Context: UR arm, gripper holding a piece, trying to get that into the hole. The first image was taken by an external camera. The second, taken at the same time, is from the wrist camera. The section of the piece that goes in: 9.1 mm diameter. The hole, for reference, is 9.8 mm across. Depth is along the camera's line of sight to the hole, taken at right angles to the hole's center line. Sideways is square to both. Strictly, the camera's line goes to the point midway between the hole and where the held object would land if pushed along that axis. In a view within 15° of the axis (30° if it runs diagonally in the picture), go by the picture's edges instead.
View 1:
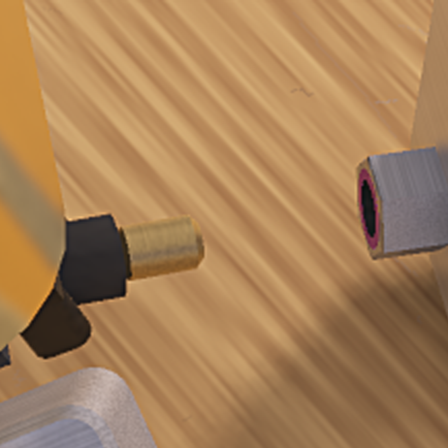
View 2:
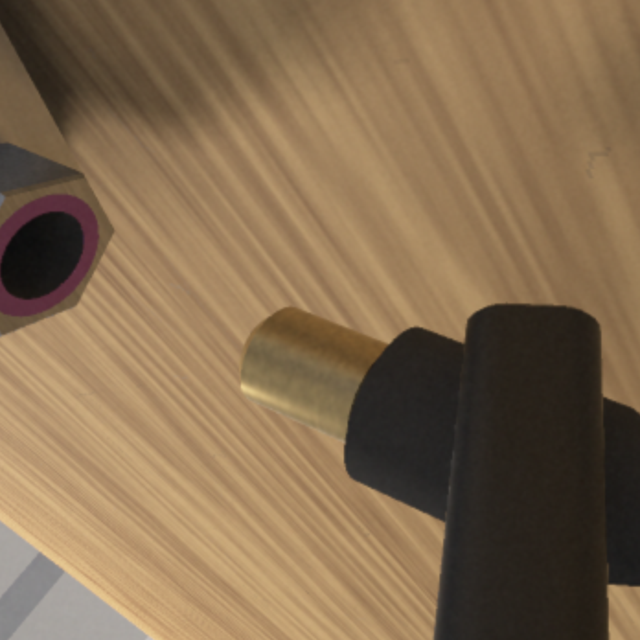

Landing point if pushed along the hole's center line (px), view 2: (36, 245)
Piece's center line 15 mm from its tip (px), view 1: (111, 256)
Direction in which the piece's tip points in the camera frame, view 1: [0.97, -0.19, 0.14]
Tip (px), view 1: (199, 240)
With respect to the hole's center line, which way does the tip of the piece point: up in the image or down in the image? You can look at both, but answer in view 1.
Up
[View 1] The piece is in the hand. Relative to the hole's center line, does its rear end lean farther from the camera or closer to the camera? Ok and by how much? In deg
1° closer
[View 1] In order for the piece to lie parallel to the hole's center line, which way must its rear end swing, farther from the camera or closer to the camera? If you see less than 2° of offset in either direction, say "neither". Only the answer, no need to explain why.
neither
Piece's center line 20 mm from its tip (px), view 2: (451, 428)
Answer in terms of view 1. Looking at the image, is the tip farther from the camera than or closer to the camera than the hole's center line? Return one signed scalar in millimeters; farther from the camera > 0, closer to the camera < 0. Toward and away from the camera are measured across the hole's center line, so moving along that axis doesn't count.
-1
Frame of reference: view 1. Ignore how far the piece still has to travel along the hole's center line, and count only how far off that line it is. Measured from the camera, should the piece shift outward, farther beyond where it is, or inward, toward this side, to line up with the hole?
Outward
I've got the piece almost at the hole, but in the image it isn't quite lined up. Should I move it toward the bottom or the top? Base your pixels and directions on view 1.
top
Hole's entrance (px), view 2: (43, 255)
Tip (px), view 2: (263, 348)
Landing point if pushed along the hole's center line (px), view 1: (371, 216)
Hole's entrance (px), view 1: (368, 208)
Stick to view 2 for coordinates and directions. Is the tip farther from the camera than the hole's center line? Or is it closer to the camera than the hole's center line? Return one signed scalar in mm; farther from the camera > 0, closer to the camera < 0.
-2
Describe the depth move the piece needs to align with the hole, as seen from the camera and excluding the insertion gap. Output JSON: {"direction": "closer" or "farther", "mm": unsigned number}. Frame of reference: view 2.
{"direction": "farther", "mm": 2}
